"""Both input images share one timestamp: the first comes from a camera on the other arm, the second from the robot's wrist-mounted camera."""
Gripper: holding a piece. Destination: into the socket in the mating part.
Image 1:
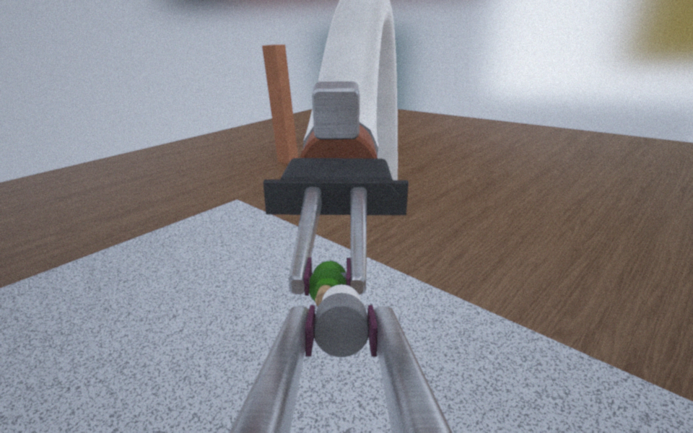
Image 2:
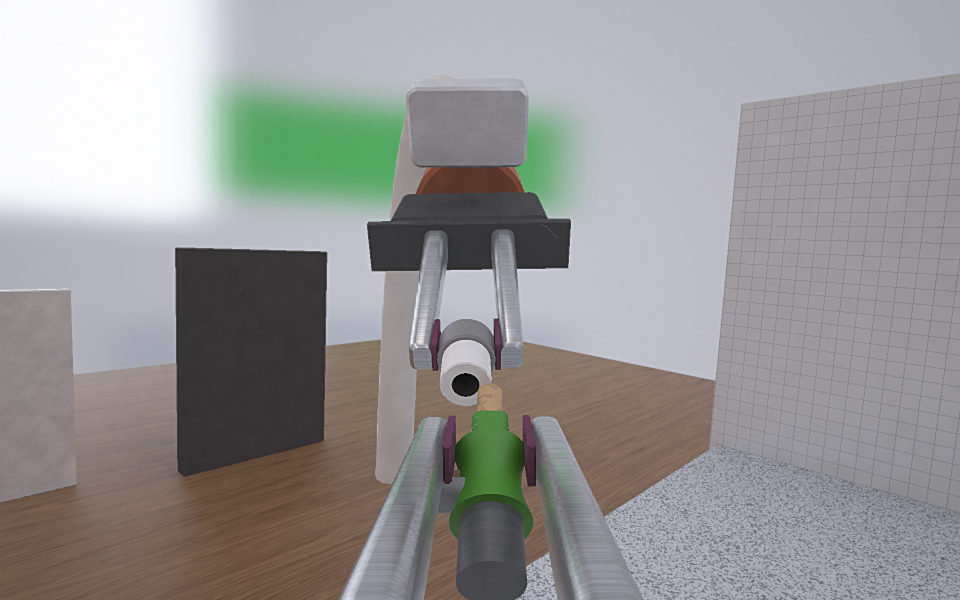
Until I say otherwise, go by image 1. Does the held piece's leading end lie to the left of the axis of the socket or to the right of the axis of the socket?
Left
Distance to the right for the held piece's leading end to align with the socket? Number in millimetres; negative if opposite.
6.5
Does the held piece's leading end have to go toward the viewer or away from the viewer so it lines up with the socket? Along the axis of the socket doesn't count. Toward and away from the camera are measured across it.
Toward
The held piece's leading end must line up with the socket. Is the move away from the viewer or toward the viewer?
Toward
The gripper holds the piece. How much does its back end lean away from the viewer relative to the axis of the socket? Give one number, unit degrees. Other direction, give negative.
5
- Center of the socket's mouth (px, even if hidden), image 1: (341, 303)
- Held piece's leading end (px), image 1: (324, 301)
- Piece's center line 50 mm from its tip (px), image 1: (330, 274)
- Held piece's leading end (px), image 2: (489, 392)
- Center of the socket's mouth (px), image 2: (465, 385)
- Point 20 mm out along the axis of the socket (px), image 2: (464, 431)
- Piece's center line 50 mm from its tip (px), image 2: (491, 564)
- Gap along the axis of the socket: 3.2 mm
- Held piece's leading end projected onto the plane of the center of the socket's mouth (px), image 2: (489, 386)
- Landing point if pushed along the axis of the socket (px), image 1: (323, 304)
